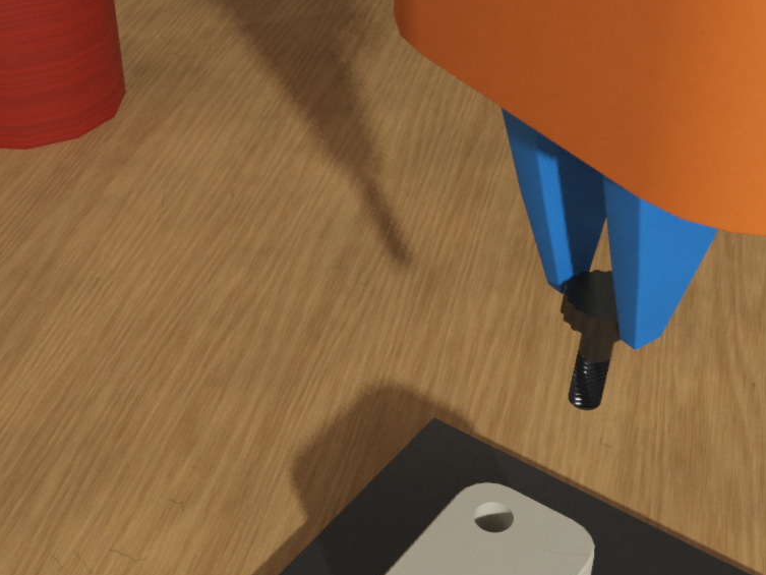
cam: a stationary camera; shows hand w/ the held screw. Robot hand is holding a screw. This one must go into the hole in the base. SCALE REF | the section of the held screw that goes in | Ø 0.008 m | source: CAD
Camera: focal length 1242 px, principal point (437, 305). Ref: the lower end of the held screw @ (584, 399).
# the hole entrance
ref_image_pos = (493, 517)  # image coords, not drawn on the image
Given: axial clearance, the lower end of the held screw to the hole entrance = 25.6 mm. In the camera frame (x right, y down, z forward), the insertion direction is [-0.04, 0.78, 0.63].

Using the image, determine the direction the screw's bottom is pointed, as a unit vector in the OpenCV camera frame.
[-0.09, 0.79, 0.61]
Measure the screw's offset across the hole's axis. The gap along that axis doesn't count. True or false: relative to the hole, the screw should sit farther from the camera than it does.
False
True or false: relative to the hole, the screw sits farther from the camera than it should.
True
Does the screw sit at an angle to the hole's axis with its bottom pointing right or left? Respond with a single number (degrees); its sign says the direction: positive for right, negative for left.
-3
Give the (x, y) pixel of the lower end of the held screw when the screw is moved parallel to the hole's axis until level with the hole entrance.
(572, 475)
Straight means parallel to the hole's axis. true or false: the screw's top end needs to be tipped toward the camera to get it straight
true
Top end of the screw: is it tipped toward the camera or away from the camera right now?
away
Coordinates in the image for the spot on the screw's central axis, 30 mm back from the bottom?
(606, 298)
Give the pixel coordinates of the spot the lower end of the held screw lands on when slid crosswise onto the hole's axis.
(501, 441)
